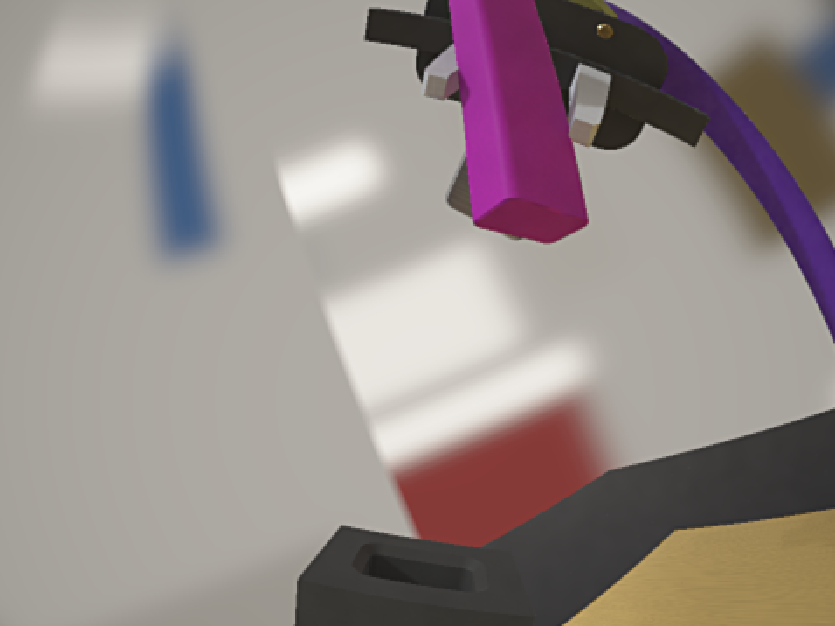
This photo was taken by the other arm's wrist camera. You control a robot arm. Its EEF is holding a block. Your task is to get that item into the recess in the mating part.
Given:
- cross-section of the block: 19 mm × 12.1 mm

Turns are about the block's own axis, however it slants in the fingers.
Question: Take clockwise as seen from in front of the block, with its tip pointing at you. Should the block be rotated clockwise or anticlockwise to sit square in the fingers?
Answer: Anticlockwise
